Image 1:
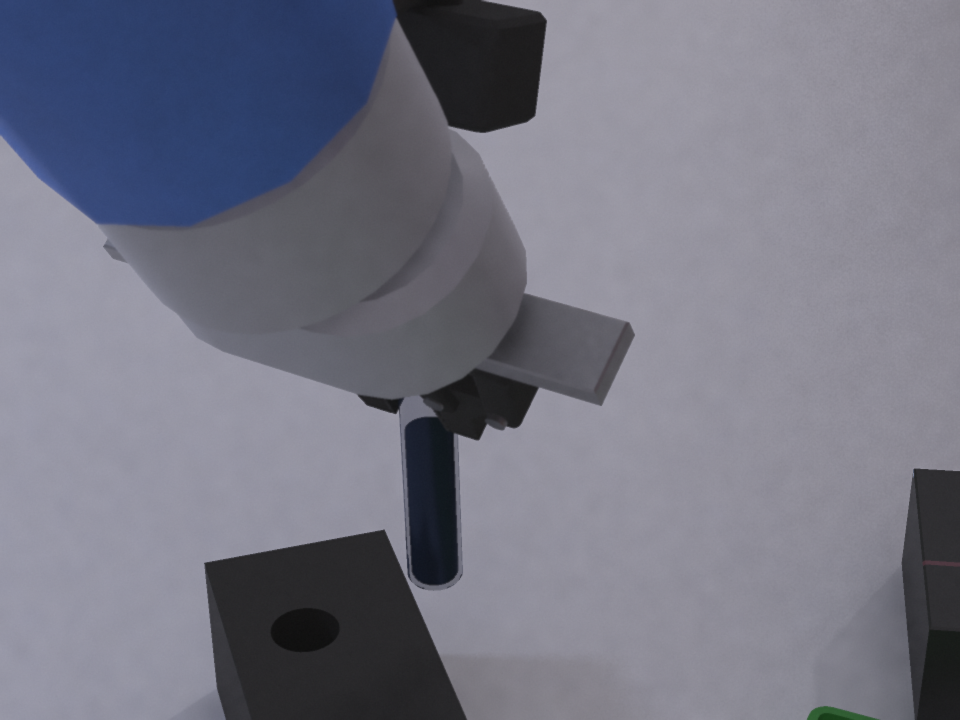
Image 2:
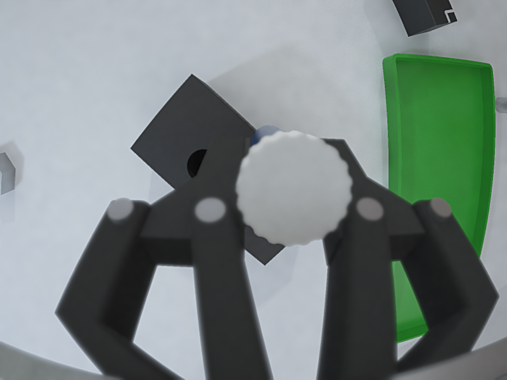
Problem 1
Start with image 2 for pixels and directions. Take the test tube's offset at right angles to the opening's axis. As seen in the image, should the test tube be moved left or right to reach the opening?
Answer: Left
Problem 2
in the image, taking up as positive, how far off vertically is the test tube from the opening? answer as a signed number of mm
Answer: +13 mm
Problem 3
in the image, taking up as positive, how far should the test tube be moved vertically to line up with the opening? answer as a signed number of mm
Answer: -13 mm
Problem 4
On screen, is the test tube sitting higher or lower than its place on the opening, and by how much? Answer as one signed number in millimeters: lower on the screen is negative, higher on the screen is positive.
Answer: +13 mm
